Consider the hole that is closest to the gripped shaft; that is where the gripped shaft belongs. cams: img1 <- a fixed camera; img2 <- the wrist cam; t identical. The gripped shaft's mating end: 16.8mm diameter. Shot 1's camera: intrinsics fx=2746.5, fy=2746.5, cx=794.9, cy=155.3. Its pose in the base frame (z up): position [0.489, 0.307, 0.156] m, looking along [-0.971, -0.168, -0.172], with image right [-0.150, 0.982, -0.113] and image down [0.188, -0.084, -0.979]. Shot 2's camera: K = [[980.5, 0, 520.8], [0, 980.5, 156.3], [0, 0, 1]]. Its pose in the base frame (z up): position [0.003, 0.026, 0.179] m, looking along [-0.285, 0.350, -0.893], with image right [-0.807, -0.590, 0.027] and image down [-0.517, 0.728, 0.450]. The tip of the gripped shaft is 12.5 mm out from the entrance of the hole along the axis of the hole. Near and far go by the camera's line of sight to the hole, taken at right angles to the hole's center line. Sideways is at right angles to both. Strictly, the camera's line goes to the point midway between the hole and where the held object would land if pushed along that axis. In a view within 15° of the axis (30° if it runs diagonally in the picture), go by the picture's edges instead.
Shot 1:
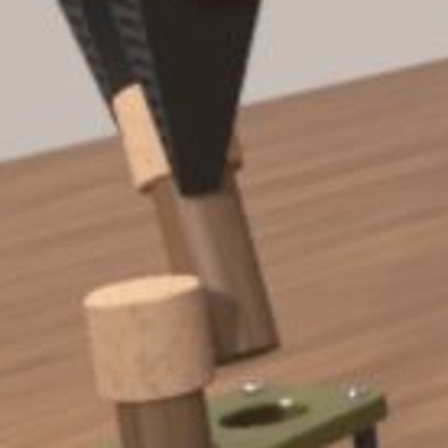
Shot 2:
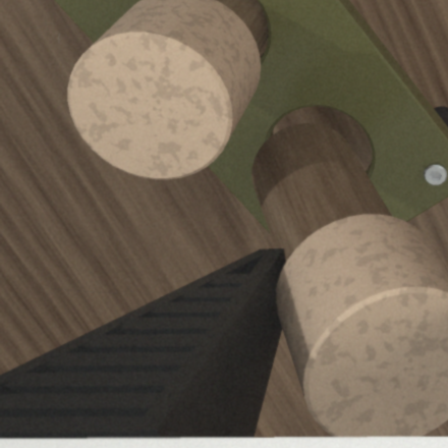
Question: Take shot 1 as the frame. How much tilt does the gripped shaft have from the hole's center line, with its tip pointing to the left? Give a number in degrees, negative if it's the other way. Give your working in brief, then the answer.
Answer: Tip at [239, 357]
30 mm back along its center line: [200, 213]
If it were straight, that would be at [217, 209]
The difference has a component of 16.9 px to the left
At about 5.17 px/mm, that's 16.9 / 5.17 = 3.3 mm
Its rear end leans asin(3.3 / 30) = 6° that way, so its tip points to the right
Answer: -6
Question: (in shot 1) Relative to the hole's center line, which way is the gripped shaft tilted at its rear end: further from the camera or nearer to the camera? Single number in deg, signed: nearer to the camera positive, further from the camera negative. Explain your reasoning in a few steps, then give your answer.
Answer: If it were straight, the gripped shaft would be seen about 78° from end-on
It's seen about 97° from end-on
Its rear end leans 97 - 78 = 19° further from the camera, so its tip points nearer to the camera
Answer: -19
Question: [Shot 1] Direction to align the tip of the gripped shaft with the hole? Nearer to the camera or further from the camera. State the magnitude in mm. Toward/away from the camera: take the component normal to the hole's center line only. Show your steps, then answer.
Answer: Shot 1: tip at [239, 357], hole at [265, 413]
Shot 2: tip at [304, 171], hole at [319, 155]
Let g be the gap along the axis, d the offset away from shot 1's camera, and s the offset to the right in shot 1
s ≈ -3.2 mm
In shot 1 it looks 11.9 mm out along the axis: 0.97 g + 0.24 d = 11.9
In shot 2 it looks -1.5 mm across the axis (right is positive): 0.99 d + 0.13 s = -1.5
Solving: g = 12.5 mm, d = -1.1 mm
Answer: 1.1 mm further
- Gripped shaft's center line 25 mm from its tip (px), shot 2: [338, 243]
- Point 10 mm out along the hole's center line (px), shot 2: [310, 182]
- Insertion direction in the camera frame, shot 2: [-0.03, -0.45, 0.89]
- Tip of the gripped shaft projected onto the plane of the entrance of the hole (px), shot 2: [316, 138]
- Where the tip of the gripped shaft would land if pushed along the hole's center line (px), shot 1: [248, 417]
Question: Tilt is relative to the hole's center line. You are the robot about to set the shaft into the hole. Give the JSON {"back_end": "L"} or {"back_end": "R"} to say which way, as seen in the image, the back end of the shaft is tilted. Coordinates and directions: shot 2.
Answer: {"back_end": "R"}
